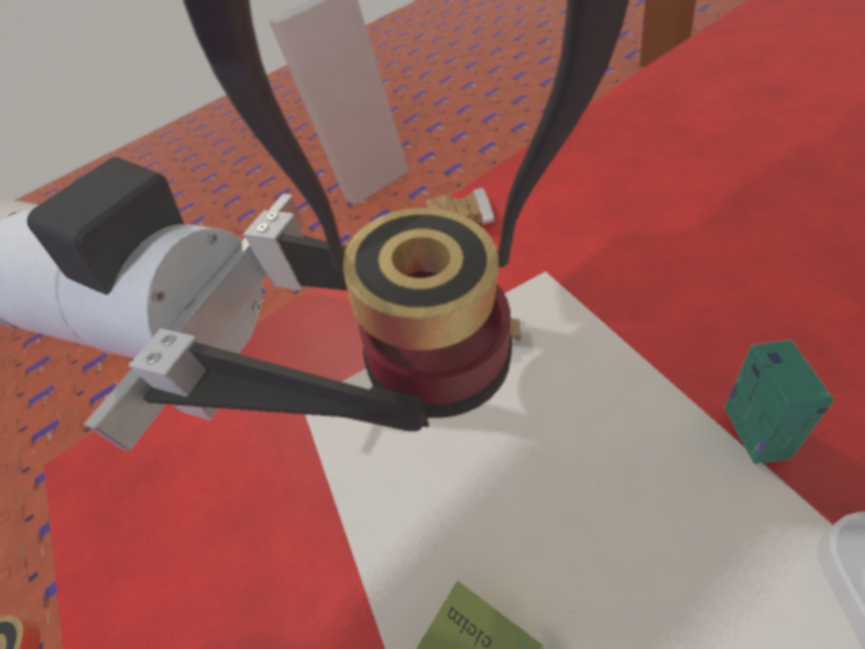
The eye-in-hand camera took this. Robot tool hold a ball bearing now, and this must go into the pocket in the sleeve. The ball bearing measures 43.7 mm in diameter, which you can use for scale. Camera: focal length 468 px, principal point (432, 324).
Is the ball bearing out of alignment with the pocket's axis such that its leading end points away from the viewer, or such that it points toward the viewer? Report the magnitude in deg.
1.1 deg away
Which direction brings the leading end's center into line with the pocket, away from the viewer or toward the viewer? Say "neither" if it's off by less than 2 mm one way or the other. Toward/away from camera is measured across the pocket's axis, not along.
away
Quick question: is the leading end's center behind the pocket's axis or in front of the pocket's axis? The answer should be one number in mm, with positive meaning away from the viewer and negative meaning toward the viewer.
-3
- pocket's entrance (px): (434, 313)
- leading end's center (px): (422, 290)
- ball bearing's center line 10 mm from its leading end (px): (421, 267)
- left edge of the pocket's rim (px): (367, 321)
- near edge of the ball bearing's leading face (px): (428, 349)
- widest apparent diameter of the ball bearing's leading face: 143 px
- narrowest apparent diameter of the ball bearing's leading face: 107 px
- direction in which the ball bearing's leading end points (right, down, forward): [0.01, 0.61, 0.79]
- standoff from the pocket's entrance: 15 mm
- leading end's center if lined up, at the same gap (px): (431, 282)
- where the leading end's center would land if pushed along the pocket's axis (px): (426, 322)
